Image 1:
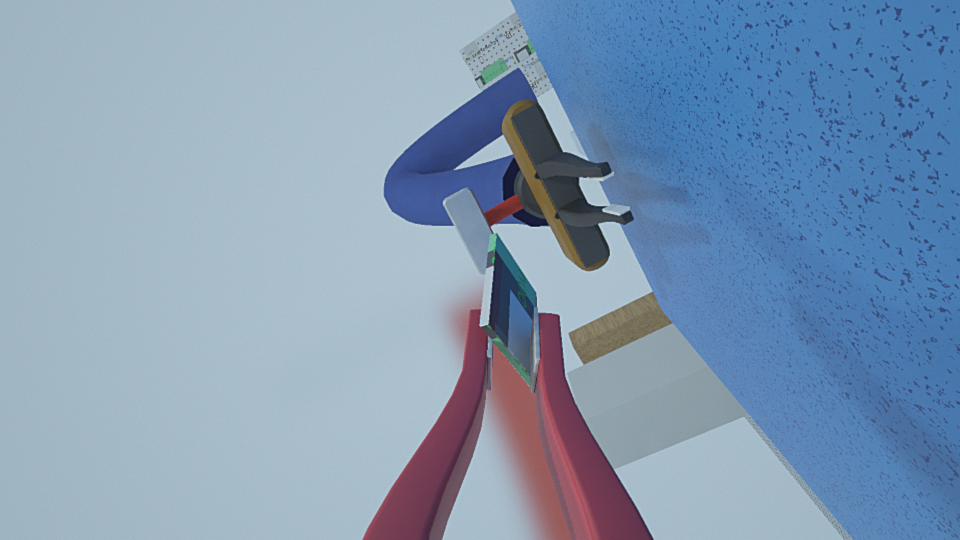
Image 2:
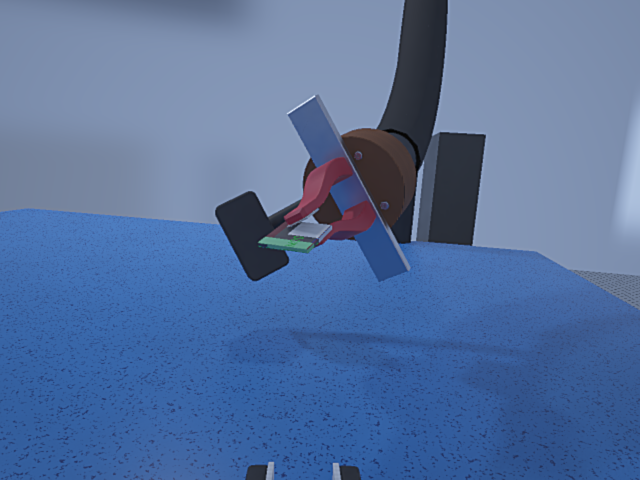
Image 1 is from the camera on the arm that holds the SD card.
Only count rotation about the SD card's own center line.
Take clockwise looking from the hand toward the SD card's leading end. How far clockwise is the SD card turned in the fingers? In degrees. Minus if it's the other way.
-31
